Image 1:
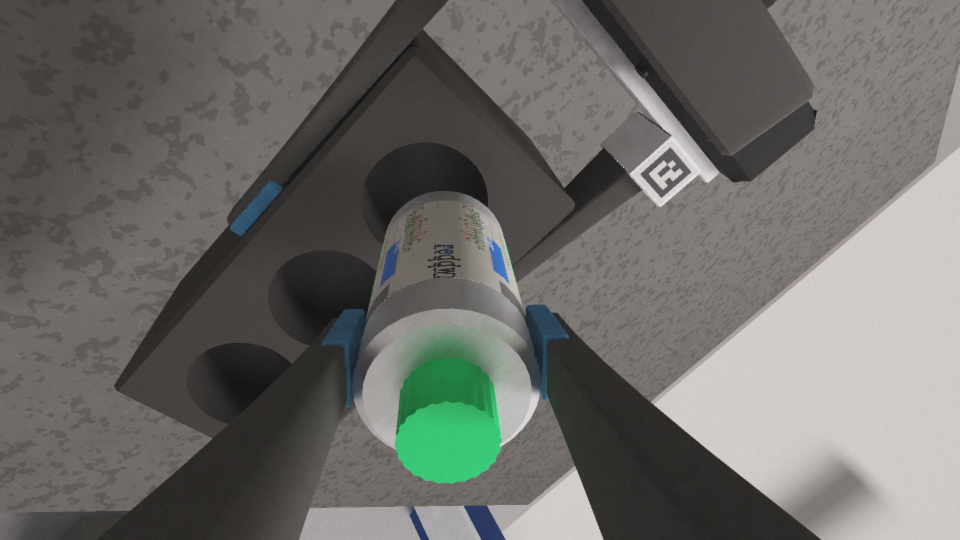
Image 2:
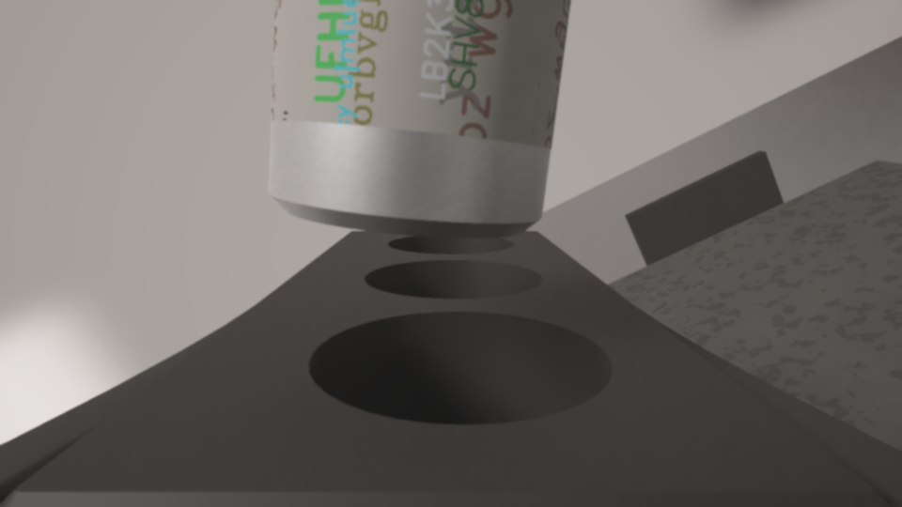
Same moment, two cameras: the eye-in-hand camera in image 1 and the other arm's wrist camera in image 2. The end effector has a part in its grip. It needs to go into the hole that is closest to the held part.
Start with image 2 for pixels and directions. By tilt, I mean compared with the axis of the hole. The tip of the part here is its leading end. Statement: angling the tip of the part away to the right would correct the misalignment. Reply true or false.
true
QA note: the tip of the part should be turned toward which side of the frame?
Right
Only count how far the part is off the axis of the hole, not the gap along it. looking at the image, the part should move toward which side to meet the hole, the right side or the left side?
the right side
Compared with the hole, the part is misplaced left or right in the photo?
Left
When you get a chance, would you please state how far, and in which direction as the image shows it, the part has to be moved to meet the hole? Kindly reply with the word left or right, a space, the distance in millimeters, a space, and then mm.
right 7.0 mm
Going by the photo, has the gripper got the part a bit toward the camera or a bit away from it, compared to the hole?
A bit away from the camera, 0.8 mm.
